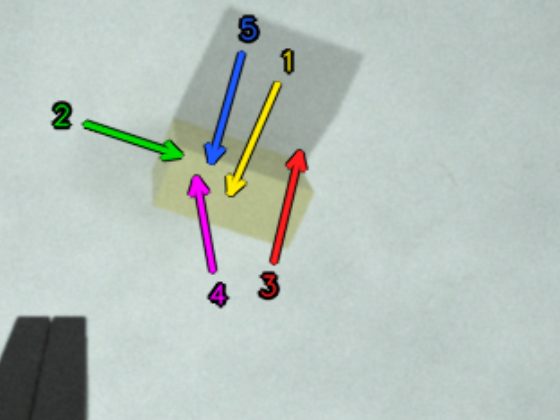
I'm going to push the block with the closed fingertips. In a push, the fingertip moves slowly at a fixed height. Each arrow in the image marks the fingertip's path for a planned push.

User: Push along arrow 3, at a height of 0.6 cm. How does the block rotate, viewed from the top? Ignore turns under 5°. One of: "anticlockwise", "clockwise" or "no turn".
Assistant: anticlockwise
